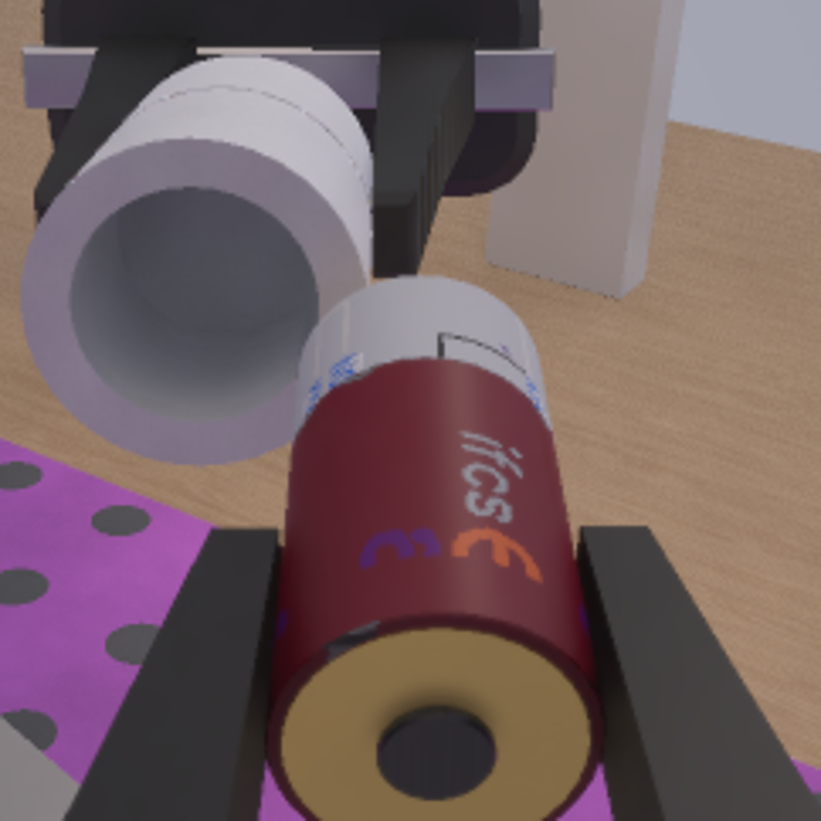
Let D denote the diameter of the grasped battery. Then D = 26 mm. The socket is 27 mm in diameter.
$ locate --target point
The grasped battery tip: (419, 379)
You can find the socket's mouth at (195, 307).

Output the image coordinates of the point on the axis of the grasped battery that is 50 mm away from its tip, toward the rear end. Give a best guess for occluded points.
(436, 746)
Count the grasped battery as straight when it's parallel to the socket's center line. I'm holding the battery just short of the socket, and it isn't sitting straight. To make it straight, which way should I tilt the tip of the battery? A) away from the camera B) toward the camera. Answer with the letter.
A
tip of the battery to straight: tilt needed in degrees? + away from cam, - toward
+11.1°
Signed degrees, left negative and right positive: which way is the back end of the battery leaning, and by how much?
+2.5°
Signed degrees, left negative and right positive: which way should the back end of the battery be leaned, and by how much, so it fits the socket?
-2.5°
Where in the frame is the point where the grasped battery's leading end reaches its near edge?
(442, 275)
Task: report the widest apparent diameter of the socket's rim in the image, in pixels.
250 px
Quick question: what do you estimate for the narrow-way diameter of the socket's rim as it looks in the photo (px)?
232 px
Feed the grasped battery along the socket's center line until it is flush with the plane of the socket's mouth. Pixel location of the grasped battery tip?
(418, 363)
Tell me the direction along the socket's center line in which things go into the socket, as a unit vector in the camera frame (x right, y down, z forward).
[-0.03, -0.26, 0.97]
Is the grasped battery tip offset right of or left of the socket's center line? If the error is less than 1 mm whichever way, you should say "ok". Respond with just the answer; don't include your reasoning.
Right
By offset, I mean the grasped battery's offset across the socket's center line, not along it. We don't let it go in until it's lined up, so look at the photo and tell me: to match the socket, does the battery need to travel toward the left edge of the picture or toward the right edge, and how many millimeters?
Toward the left edge, 25.1 mm
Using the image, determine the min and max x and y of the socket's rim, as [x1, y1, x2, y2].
[70, 188, 318, 420]
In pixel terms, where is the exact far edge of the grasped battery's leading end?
(397, 475)
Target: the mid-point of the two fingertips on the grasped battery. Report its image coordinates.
(429, 577)
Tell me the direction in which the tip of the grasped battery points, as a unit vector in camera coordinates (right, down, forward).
[-0.04, -0.44, 0.90]
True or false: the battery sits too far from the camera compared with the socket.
True
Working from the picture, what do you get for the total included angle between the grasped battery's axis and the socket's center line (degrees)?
11.4 degrees
